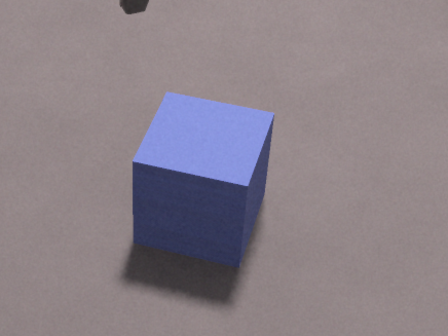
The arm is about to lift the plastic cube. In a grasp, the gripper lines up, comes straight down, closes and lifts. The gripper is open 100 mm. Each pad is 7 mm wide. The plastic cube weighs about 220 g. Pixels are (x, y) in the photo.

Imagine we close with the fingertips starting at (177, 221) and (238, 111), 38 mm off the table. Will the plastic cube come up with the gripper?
Yes.
